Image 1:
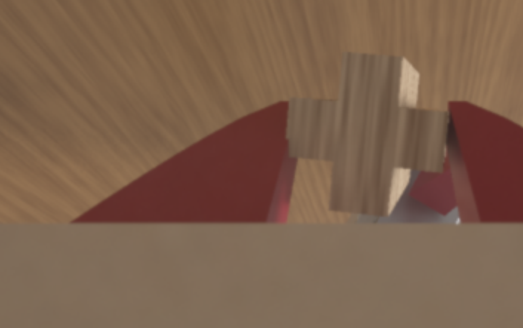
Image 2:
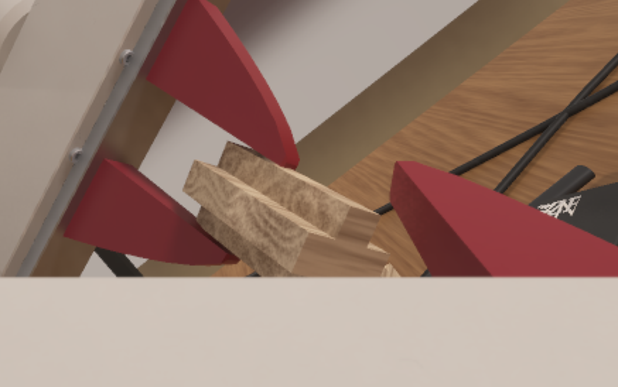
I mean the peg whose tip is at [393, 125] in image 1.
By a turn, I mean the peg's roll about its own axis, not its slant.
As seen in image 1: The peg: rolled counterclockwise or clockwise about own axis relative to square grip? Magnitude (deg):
5° clockwise
